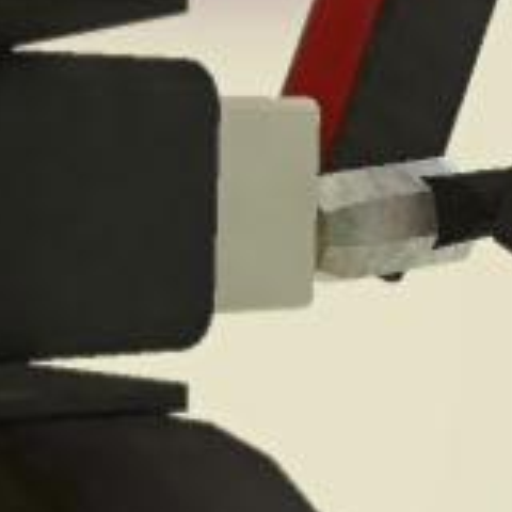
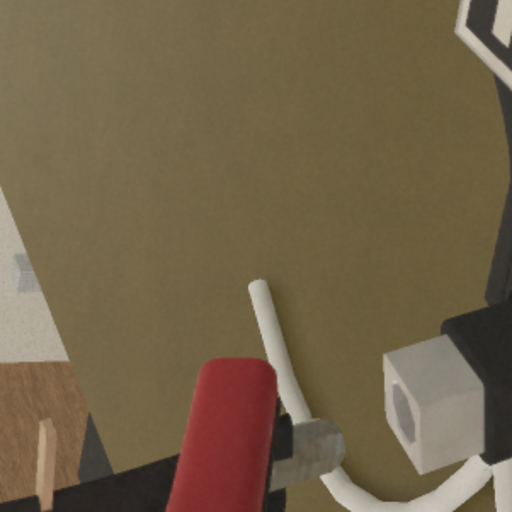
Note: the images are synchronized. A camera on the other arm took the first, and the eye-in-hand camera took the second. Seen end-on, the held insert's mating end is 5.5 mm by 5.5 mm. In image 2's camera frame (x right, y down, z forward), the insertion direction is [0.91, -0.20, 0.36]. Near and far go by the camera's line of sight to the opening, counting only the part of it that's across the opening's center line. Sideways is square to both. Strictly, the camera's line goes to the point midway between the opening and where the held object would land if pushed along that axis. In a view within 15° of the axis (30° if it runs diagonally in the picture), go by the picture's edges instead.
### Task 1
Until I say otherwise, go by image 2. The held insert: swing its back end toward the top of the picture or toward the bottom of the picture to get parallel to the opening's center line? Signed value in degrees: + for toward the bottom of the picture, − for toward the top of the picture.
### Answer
1
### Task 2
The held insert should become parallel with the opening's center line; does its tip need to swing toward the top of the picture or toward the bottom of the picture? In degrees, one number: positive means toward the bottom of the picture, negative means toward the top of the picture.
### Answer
-1
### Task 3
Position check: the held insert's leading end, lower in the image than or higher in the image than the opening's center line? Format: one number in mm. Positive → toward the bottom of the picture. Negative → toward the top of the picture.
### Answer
0
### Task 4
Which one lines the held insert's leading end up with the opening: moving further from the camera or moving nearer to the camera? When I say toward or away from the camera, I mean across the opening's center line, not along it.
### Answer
nearer
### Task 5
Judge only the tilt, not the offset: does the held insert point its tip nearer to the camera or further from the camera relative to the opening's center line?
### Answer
further
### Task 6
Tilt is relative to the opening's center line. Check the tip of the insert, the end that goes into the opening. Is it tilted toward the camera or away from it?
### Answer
Away from it
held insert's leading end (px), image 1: [301, 233]
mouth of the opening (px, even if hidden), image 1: [238, 201]
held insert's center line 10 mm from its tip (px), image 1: [452, 208]
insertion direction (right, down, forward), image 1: [-0.82, 0.04, -0.57]
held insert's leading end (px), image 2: [336, 440]
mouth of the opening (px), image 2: [402, 413]
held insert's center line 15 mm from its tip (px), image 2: [204, 481]
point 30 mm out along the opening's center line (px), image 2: [121, 507]
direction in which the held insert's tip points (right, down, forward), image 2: [0.85, -0.10, 0.52]
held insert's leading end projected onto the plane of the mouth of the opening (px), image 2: [396, 420]
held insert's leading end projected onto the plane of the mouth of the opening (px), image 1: [201, 235]
